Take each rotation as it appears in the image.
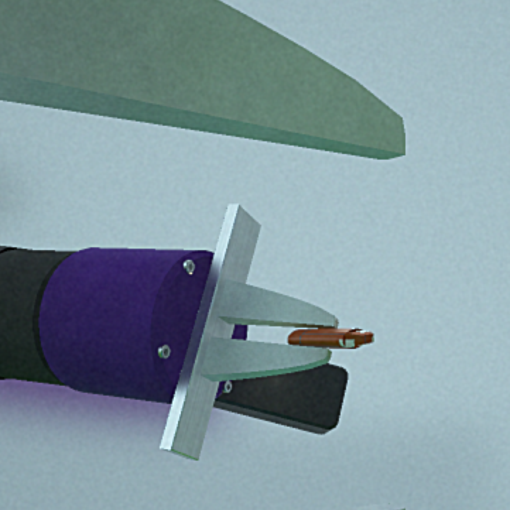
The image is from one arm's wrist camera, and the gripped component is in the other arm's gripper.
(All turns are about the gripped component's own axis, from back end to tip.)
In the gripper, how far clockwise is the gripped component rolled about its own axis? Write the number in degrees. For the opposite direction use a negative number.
-27

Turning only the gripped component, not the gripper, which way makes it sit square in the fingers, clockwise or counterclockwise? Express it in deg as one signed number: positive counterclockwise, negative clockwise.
-27
